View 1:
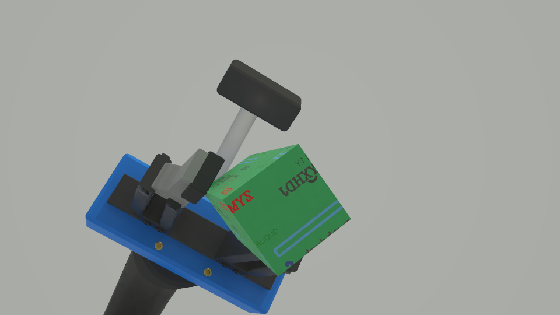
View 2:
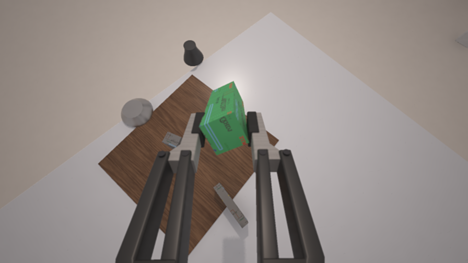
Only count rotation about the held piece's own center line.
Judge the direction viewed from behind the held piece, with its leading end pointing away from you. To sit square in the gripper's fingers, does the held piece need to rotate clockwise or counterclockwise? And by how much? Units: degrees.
24 deg clockwise

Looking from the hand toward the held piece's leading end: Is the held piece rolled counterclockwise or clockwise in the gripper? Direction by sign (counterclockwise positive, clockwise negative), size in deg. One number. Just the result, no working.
24

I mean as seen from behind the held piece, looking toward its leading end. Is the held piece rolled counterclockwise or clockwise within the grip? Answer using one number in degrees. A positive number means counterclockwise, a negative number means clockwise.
24

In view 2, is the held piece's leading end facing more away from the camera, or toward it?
away
